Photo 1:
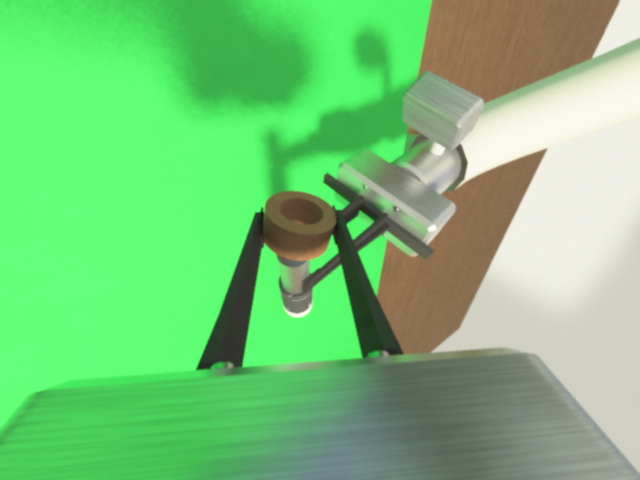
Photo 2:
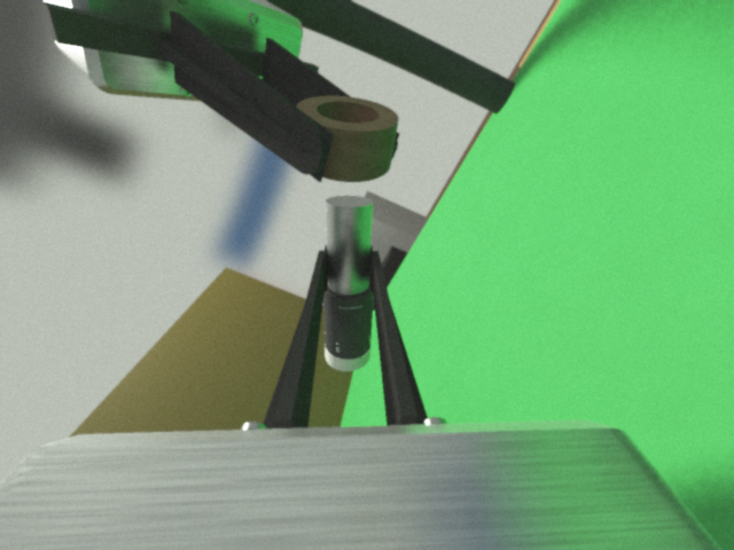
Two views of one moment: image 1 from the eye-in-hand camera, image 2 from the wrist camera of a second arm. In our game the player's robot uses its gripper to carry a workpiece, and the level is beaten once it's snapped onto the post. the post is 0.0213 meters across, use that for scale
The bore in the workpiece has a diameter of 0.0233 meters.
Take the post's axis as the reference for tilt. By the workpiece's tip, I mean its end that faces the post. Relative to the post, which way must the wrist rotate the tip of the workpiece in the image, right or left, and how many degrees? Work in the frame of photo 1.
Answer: Right, 12 degrees
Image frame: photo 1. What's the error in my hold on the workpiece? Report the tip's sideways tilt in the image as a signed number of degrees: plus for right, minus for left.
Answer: -12°
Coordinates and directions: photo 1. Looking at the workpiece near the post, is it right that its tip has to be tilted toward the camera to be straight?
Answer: No
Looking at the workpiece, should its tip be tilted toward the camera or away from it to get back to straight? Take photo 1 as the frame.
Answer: away
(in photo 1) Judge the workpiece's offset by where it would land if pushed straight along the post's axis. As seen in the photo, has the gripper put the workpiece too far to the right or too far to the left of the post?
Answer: It has put it too far to the right.
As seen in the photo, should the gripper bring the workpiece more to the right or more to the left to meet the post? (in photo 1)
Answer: It should bring it more to the left.
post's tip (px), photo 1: (293, 252)
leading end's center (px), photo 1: (296, 236)
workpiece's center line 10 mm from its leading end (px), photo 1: (299, 222)
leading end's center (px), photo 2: (345, 159)
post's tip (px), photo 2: (349, 200)
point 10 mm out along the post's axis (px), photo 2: (349, 178)
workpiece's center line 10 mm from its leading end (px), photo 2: (346, 134)
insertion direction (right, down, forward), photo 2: [-0.04, 0.88, 0.47]
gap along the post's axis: 17.6 mm
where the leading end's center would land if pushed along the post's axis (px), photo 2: (345, 201)
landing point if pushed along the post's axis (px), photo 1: (297, 252)
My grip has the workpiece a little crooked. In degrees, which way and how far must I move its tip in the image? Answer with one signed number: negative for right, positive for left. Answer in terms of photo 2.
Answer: -3°
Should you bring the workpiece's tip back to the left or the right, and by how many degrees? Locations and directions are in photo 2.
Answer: The right, 3°
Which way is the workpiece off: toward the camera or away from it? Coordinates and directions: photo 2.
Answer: Toward the camera, 1.7 mm.
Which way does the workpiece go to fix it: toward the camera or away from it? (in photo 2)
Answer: Away from the camera, 1.7 mm.
